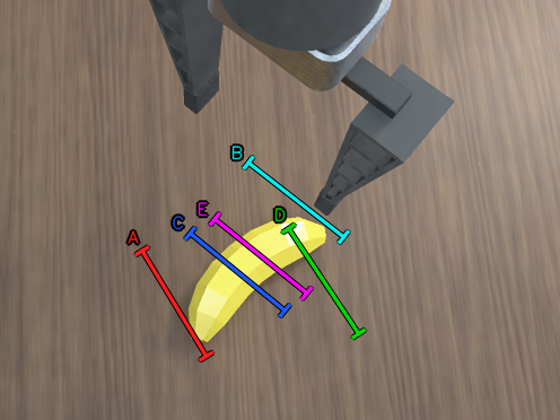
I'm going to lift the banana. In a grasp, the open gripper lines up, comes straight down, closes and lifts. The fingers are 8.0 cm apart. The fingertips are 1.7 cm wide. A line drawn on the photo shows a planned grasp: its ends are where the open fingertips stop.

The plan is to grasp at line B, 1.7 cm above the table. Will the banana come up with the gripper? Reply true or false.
false
